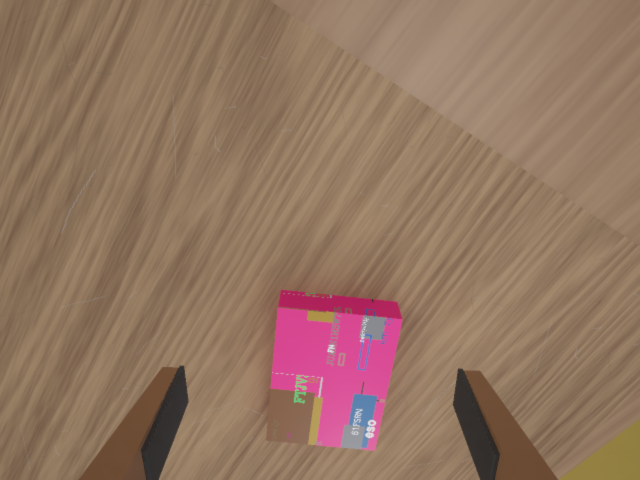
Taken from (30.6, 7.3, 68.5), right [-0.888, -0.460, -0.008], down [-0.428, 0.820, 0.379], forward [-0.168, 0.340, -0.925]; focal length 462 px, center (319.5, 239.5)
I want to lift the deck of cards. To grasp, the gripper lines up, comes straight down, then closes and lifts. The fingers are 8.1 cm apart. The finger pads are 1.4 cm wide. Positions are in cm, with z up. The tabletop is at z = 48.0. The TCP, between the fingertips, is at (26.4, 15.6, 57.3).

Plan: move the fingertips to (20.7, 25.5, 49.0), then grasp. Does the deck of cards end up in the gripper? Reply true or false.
false

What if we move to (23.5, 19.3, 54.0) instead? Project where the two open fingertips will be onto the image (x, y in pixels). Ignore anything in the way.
(242, 421) and (442, 423)

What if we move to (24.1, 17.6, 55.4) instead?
(240, 410) and (464, 413)

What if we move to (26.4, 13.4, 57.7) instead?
(212, 334) and (504, 337)
